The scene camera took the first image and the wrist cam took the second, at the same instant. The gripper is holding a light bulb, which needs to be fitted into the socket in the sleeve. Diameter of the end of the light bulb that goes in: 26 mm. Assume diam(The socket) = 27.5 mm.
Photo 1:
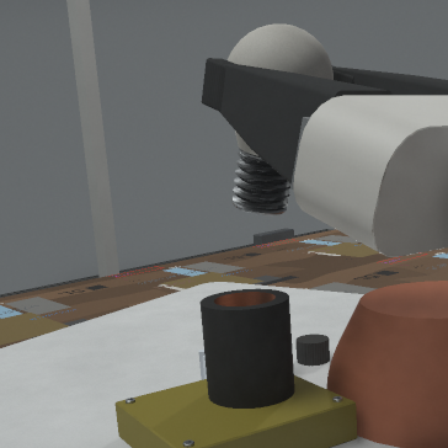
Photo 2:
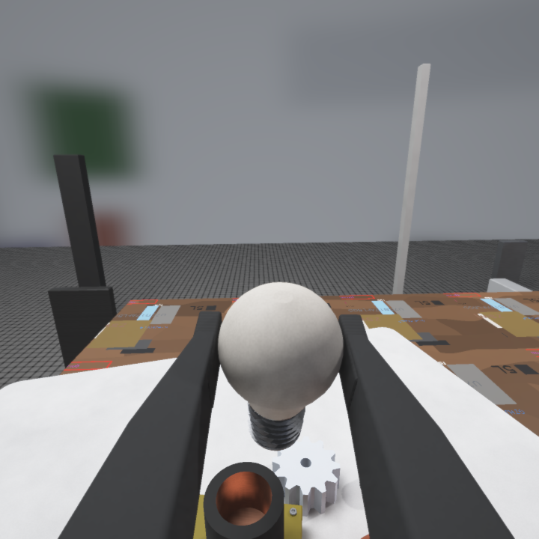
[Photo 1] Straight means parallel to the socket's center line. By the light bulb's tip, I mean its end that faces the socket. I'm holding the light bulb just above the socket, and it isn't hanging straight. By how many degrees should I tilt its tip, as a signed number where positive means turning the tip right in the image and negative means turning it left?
12.0°

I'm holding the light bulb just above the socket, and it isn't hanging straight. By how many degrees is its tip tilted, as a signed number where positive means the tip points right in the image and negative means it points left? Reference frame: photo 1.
-12.0°

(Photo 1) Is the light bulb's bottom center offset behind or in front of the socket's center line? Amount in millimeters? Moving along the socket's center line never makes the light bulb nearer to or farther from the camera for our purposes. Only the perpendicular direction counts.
Behind, 13.1 mm

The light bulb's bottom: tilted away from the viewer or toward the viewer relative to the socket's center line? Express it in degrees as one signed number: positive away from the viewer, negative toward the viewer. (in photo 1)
+13.0
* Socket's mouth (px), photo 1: (244, 298)
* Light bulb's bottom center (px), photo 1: (259, 206)
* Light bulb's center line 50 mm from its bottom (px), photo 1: (276, 94)
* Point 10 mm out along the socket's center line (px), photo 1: (242, 276)
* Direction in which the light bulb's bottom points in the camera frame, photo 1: [-0.14, 0.89, 0.43]
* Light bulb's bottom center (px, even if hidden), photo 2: (274, 424)
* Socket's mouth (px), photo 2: (244, 496)
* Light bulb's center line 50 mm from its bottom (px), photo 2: (279, 352)
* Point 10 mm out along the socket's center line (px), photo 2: (243, 480)
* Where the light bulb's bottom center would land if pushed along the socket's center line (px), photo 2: (275, 487)
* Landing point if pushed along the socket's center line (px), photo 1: (264, 291)
